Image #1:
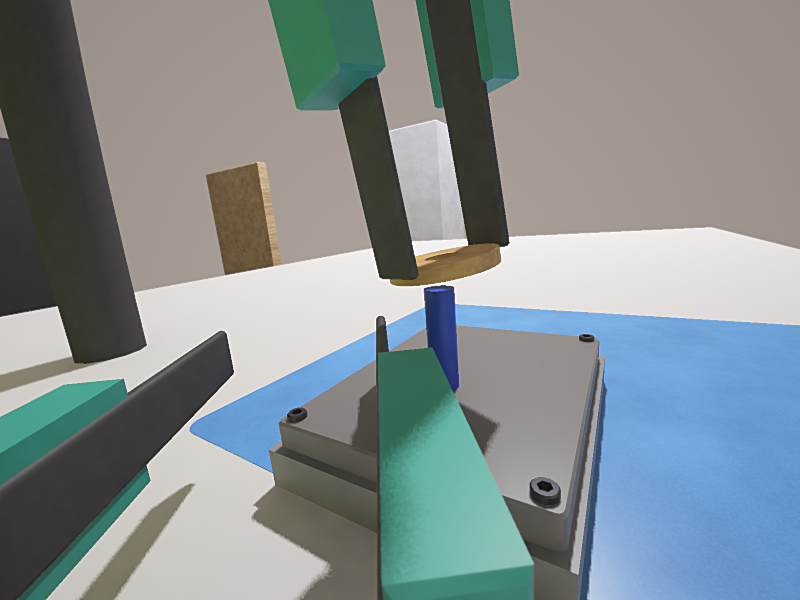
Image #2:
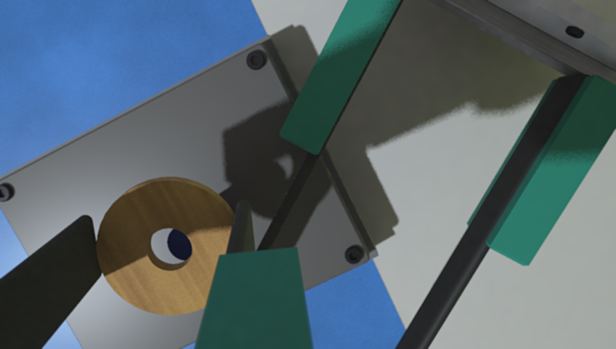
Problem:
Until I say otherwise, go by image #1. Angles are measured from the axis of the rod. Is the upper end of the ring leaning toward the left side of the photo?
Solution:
Yes
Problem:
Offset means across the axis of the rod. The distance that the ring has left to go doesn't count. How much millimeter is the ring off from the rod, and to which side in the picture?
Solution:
2.4 mm to the right
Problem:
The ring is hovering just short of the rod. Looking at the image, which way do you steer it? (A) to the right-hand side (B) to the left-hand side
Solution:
B
